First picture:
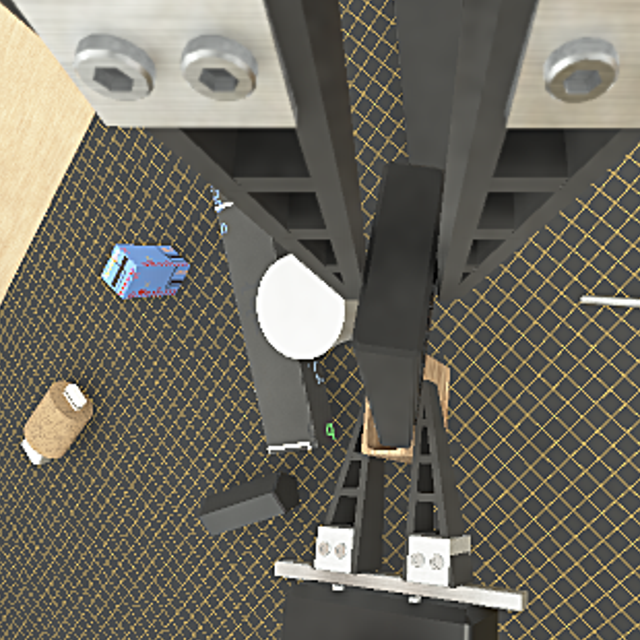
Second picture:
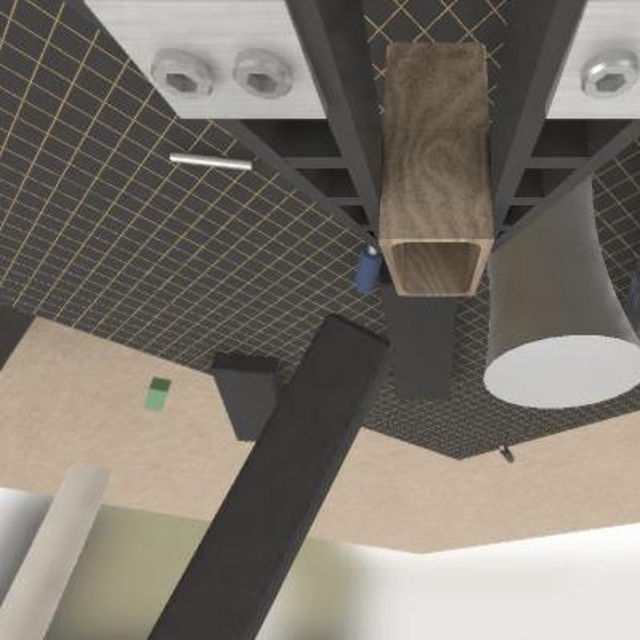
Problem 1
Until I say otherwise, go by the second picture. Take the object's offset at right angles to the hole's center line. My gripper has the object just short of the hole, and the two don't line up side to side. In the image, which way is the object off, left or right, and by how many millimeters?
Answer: Left, 14.2 mm
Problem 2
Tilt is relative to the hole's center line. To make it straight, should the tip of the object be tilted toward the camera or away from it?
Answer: The tip should be tilted 3° away from the camera.
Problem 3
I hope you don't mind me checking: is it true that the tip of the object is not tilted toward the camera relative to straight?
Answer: No
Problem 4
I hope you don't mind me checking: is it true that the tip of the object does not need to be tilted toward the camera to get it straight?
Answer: Yes
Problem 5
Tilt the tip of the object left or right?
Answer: Left
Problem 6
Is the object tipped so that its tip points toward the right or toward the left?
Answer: Its tip points toward the right.
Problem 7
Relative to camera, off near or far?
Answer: Near
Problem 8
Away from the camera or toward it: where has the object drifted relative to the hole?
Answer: Toward it
